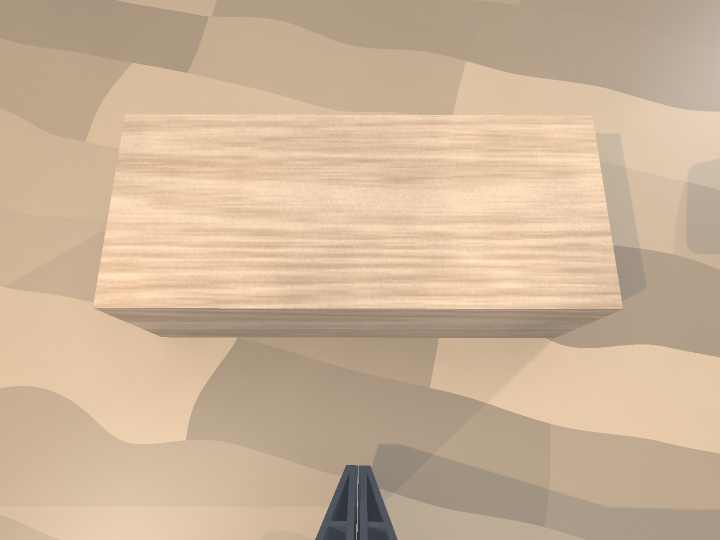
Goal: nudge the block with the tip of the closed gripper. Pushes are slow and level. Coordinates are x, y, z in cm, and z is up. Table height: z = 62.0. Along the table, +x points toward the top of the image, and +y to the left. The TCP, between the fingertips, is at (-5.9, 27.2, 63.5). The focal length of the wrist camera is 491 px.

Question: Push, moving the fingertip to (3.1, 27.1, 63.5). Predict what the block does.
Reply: It slides along with almost no turn.

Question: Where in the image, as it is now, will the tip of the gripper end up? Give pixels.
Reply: (360, 221)

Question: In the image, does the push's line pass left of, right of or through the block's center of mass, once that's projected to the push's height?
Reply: Through it
